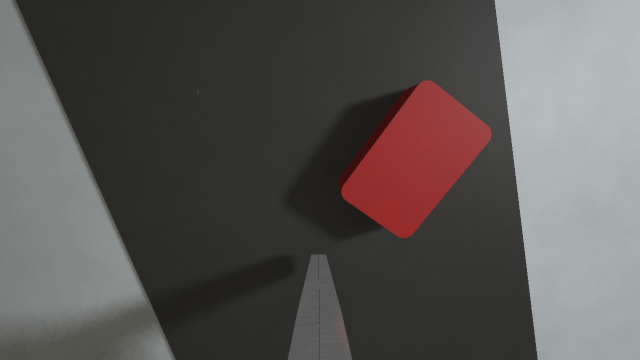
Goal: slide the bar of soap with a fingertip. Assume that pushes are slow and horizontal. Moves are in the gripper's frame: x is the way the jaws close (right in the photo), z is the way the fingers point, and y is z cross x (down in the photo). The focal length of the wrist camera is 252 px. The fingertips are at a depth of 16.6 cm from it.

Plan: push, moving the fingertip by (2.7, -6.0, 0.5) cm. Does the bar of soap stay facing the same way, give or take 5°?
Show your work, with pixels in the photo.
The push goes from (318, 263) to (360, 172).
In the photo, it goes mostly up.
The center of mass is at (407, 161).
The push's line passes left of the center of mass.
Pushing up, left of the center of mass, turns it clockwise.
Answer: No.

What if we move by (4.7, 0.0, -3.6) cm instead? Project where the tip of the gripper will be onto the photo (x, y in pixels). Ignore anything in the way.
(409, 301)

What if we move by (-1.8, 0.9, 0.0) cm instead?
(291, 276)

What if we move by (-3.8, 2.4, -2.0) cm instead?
(256, 318)

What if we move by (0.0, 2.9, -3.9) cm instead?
(319, 352)
